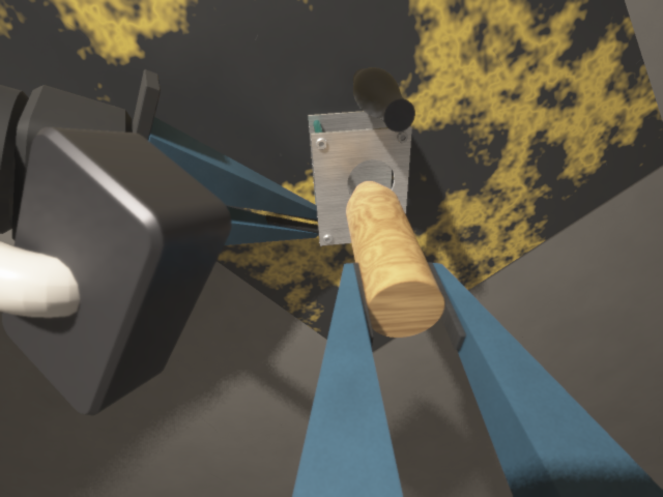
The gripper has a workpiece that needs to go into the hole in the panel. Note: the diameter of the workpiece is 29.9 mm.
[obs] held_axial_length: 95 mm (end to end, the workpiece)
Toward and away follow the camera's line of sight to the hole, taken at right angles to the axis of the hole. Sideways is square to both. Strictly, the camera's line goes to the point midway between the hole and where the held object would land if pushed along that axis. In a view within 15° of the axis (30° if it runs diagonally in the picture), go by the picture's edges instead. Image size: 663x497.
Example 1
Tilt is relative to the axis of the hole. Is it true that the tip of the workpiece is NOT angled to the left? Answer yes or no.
yes
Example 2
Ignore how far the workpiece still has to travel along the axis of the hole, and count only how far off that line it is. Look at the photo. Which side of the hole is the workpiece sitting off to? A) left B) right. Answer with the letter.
A
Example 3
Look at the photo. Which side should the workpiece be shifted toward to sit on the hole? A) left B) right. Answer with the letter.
B
